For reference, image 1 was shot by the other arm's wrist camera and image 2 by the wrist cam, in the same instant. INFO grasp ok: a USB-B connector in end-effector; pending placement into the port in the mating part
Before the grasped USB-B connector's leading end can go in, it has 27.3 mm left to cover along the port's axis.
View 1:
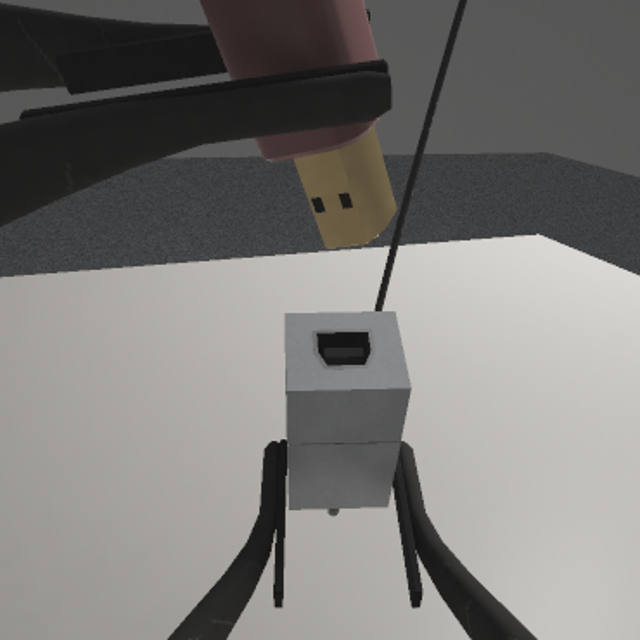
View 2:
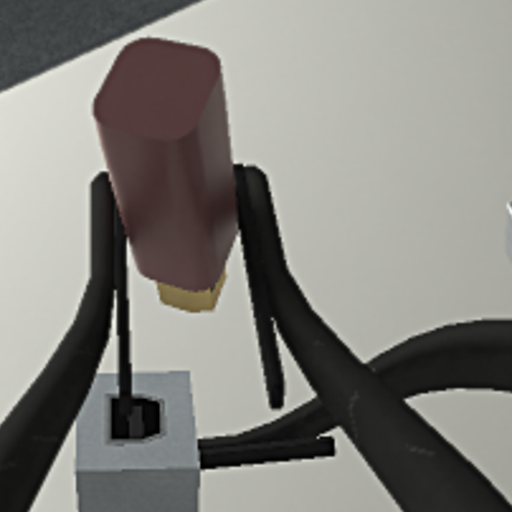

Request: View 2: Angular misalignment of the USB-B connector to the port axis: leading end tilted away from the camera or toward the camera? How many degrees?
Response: 21° away

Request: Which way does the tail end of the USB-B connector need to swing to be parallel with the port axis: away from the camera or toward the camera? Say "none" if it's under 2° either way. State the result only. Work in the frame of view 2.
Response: Away

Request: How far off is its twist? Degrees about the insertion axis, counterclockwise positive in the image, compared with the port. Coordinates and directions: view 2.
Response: -26

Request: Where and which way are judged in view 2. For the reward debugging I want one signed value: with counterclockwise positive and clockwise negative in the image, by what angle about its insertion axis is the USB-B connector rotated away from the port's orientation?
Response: -26°

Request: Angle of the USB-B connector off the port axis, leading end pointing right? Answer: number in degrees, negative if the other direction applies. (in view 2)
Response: 7

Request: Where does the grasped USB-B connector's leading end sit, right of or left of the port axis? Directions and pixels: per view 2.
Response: Right

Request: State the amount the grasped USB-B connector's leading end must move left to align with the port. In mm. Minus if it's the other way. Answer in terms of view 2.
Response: 8.9
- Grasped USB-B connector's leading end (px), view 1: [357, 231]
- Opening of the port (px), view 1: [344, 348]
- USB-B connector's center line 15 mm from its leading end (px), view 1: [317, 105]
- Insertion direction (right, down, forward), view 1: [-0.01, 0.65, 0.76]
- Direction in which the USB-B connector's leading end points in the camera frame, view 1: [0.34, 0.70, 0.62]
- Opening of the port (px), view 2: [135, 418]
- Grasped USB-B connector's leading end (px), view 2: [195, 287]
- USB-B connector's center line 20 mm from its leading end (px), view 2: [181, 212]
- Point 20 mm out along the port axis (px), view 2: [133, 324]
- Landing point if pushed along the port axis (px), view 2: [192, 419]
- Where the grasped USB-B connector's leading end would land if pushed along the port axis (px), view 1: [345, 387]
